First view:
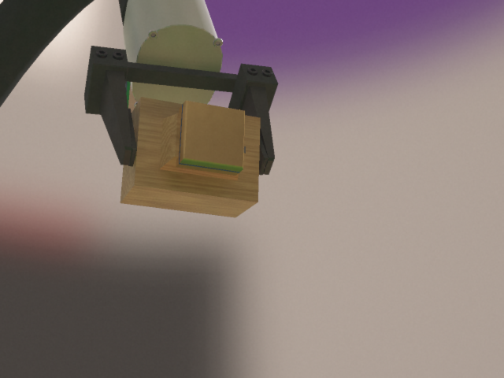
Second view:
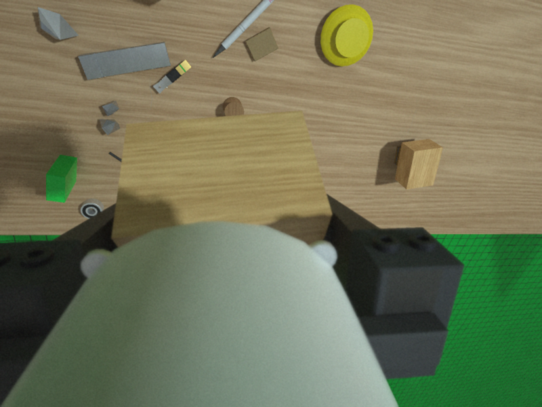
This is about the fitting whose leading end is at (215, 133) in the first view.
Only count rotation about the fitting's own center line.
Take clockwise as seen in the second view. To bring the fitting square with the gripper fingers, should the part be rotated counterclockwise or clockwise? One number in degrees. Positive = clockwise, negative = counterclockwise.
4
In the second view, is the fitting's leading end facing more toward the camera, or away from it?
away
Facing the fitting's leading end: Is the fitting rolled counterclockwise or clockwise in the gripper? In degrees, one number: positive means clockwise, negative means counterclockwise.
4
